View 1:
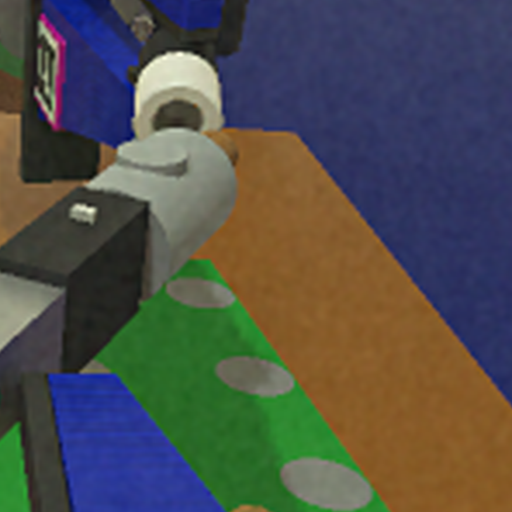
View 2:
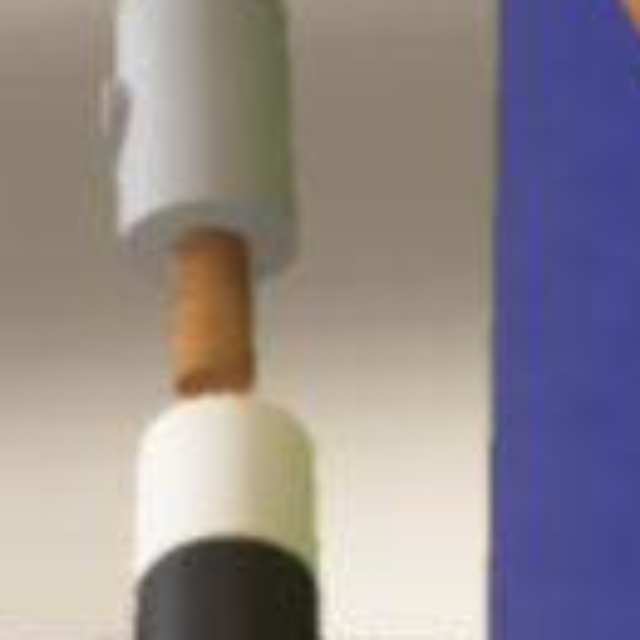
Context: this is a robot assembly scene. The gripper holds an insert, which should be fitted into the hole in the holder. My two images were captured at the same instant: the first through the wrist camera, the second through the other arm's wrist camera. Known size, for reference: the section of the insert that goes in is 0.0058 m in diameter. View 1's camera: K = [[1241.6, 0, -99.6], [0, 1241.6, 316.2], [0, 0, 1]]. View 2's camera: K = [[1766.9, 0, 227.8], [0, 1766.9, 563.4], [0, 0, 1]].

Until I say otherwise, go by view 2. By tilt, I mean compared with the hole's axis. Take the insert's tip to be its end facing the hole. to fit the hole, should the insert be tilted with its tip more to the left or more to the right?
left
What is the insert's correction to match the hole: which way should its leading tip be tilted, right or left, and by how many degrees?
Left, 2 degrees
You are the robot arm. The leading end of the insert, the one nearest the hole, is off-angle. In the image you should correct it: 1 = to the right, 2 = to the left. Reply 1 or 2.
2
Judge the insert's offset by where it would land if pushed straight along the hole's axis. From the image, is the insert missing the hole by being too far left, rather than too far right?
Yes
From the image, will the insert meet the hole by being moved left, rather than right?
No
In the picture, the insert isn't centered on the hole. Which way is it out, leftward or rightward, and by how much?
Leftward, 1.0 mm
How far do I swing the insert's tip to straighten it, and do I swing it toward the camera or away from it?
21°, toward the camera
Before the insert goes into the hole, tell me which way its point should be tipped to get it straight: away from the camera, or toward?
Toward
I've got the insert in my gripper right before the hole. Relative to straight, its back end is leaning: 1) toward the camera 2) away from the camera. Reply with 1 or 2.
1
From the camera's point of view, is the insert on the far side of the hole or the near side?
The far side
